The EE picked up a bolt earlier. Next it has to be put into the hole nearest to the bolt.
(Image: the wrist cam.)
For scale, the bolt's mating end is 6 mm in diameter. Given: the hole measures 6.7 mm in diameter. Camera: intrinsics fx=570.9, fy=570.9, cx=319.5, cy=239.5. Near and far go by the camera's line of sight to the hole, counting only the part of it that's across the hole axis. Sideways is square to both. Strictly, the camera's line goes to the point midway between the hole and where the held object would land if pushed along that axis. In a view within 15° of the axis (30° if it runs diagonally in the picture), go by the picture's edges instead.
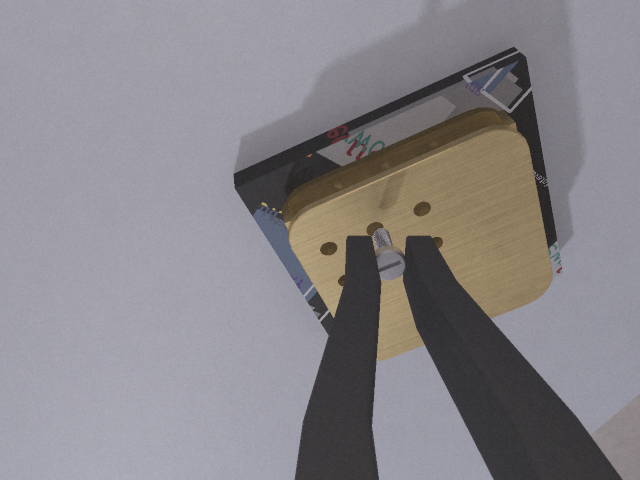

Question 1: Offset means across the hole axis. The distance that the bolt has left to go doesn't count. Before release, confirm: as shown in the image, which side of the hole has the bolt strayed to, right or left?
Right

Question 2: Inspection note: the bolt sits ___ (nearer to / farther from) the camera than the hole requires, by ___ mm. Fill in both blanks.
Nearer to, 1 mm

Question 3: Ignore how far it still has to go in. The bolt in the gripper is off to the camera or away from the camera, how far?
To the camera, 1 mm.

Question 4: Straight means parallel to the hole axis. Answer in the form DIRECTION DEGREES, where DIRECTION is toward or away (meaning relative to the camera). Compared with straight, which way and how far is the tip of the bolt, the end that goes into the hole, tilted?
away 15

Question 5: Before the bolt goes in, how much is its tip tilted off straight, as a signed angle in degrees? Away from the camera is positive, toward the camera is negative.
+15°

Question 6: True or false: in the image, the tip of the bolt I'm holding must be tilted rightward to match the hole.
False
